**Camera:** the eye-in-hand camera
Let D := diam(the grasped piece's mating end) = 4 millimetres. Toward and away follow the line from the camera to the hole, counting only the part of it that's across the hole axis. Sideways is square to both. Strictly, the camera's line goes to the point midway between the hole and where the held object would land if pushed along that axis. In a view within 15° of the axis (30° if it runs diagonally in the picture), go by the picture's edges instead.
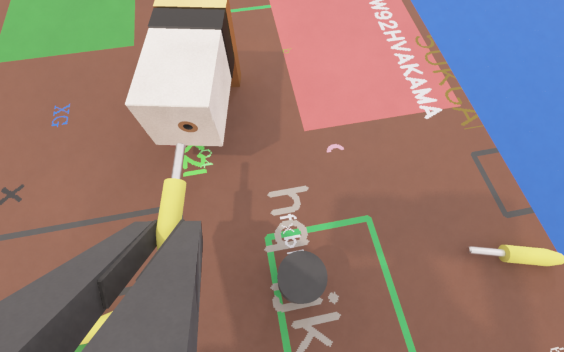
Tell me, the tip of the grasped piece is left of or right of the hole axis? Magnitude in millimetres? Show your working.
Tip at (180, 144), hole at (188, 126)
Gap along the axis ≈ 11.2 mm
Pushed straight in, it lands at (185, 123)
Its miss has a component of 3.5 px left
Scale that way ≈ 2.31 px/mm
Offset = 3.5 / 2.31 = 1.5 mm
=> 1.5 mm left

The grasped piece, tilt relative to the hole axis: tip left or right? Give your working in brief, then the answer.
Tip at (180, 144)
30 mm back along its center line: (171, 210)
If it were straight, that would be at (168, 209)
The difference has a component of 3.3 px right
At about 2.69 px/mm, that's 3.3 / 2.69 = 1.2 mm
Its rear end leans asin(1.2 / 30) = 2° that way, so its tip points left
=> Left

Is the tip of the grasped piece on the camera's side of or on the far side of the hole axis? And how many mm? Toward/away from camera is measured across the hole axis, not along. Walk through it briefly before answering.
Tip at (180, 144), hole at (188, 126)
Gap along the axis ≈ 11.2 mm
Pushed straight in, it lands at (185, 123)
Its miss has a component of 3.0 px towards the camera
Scale that way ≈ 1.16 px/mm
Offset = 3.0 / 1.16 = 2.6 mm
=> 2.6 mm to the camera's side
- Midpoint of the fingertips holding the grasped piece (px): (171, 229)
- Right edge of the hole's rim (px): (193, 128)
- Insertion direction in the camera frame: [0.02, -0.91, 0.41]
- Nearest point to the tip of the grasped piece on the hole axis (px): (184, 147)
